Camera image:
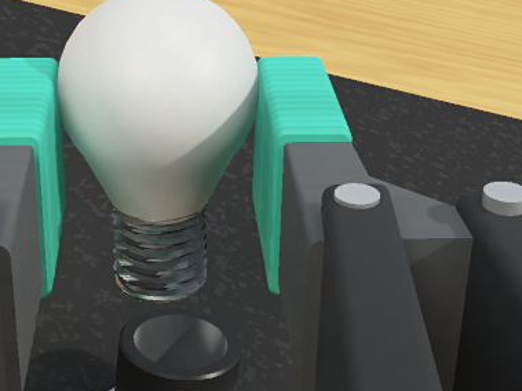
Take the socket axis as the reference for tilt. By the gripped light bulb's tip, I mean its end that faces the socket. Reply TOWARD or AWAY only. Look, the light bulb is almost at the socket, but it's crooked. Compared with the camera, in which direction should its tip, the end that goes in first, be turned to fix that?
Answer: TOWARD
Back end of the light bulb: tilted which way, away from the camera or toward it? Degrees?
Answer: Toward the camera, 2°
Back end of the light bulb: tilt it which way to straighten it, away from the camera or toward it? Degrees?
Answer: Away from the camera, 2°
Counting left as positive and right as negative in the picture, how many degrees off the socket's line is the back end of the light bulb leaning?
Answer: 6°
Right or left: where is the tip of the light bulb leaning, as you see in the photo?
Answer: right
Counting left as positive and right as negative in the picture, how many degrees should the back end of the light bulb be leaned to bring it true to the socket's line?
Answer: -6°
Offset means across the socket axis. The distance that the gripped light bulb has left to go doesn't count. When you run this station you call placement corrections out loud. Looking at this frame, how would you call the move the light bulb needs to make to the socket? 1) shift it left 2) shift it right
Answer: 2
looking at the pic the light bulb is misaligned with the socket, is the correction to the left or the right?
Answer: to the right
